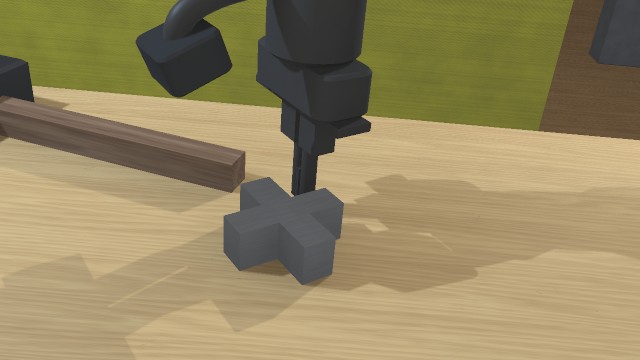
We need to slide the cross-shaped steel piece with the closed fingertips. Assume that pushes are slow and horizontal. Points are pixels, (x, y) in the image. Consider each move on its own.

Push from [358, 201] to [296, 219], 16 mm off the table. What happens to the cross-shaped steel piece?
It slides along with almost no turn.

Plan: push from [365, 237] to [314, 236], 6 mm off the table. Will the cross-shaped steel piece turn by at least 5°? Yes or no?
Yes

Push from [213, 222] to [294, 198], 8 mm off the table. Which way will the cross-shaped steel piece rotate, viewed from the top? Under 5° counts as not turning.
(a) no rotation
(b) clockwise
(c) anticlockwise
b
